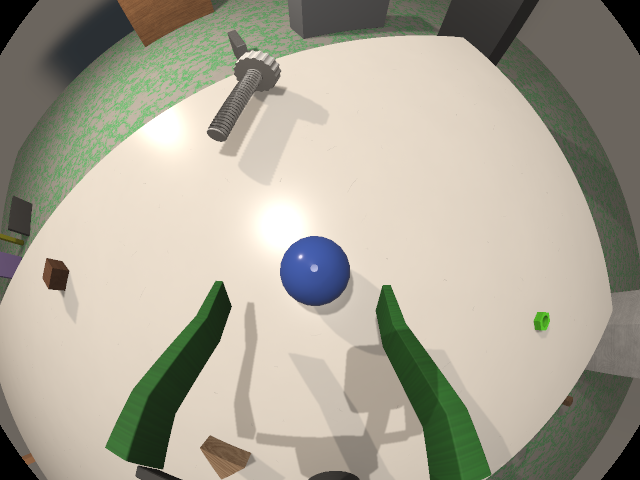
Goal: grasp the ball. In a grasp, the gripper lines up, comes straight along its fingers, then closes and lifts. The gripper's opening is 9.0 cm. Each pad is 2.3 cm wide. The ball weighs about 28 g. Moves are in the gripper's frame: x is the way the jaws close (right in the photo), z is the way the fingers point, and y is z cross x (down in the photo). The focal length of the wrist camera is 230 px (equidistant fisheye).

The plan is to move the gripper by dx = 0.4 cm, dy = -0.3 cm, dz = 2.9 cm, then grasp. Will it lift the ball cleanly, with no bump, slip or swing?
Yes.

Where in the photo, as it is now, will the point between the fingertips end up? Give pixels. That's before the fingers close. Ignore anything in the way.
(310, 262)

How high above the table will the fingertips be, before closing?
1.8 cm
